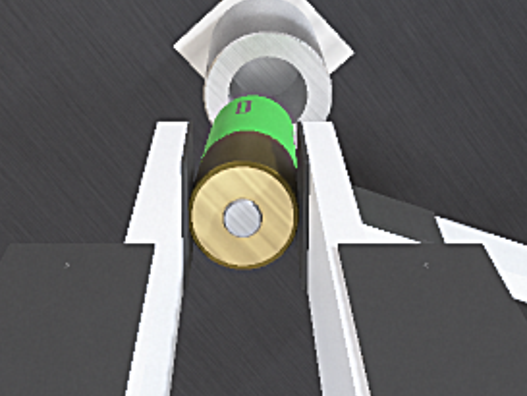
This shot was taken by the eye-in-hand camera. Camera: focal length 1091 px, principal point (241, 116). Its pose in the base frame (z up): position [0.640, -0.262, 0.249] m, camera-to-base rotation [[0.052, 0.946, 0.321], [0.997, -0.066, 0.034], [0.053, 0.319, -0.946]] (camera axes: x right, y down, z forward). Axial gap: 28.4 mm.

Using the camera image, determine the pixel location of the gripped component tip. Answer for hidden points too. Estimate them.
(252, 136)

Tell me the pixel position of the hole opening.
(267, 95)

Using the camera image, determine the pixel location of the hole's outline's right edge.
(307, 95)

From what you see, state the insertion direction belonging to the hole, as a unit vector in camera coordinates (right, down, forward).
[0.00, -0.26, 0.96]

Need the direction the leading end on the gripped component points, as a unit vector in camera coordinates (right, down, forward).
[0.04, -0.18, 0.98]

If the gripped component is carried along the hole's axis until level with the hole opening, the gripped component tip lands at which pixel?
(251, 95)

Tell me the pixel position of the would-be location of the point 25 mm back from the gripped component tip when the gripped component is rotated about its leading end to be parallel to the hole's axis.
(254, 183)

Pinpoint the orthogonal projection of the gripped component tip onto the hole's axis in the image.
(271, 136)

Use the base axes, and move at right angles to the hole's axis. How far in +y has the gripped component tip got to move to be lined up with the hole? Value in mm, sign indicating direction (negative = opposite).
3.3

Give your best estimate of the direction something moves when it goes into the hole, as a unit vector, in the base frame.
[0.06, 0.05, -1.00]

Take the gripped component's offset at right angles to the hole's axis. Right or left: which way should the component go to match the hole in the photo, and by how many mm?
Right, 3.3 mm

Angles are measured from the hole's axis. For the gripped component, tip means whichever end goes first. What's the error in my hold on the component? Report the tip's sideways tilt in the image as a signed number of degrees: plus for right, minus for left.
2°

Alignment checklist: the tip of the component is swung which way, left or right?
right

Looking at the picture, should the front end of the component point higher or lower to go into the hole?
higher

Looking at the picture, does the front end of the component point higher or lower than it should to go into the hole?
lower

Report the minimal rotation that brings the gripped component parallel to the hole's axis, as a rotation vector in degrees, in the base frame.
[-2, 5, 0]
